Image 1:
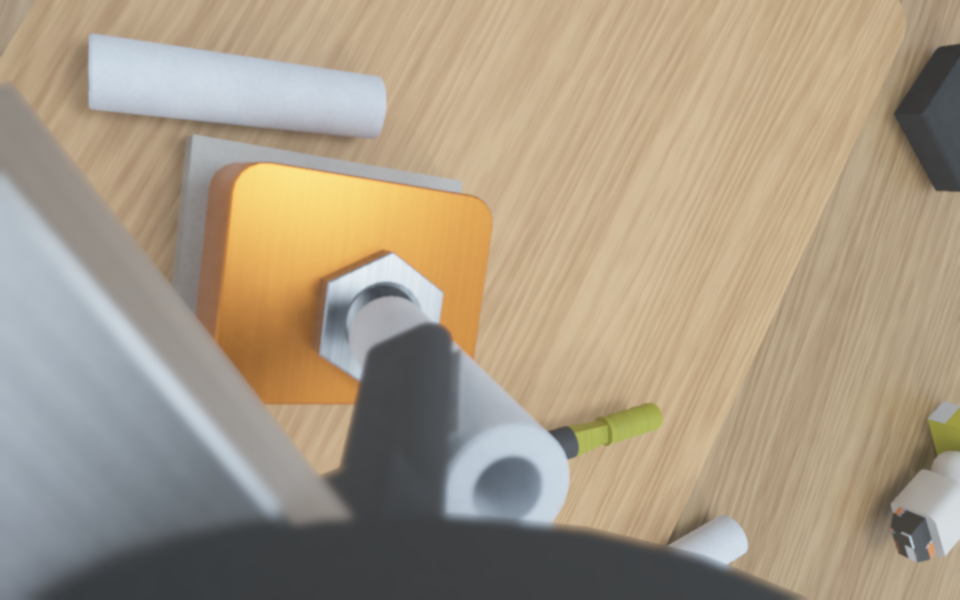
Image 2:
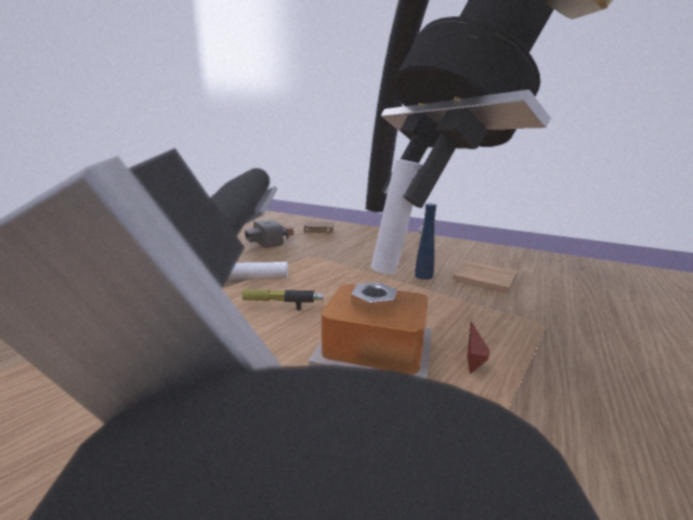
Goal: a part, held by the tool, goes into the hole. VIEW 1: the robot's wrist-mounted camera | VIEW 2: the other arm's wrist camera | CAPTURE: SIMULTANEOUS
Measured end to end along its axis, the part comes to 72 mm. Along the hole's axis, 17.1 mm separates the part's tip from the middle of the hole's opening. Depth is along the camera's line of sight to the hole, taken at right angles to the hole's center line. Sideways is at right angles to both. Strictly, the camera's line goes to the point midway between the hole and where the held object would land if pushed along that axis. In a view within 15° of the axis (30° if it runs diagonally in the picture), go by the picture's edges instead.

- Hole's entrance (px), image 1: (384, 322)
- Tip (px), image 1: (389, 336)
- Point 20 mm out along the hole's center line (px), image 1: (418, 339)
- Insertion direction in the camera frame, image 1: [-0.48, -0.15, 0.86]
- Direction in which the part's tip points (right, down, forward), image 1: [-0.33, -0.22, 0.92]
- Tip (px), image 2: (383, 269)
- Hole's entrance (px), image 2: (374, 291)
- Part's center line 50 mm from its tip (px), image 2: (401, 195)
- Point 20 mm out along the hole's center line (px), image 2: (375, 264)
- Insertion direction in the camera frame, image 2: [-0.02, 0.94, 0.34]
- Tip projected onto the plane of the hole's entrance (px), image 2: (382, 292)
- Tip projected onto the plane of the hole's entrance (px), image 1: (362, 321)
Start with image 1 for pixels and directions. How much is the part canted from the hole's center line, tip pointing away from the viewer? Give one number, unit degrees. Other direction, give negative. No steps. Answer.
6
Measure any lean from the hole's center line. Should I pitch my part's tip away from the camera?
No.
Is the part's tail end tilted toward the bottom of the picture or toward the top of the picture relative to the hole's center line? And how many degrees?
Down, 8°
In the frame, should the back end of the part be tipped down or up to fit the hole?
up
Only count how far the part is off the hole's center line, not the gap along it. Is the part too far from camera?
No
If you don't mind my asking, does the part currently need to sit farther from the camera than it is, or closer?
farther
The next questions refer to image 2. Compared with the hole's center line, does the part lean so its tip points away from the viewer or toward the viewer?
Toward
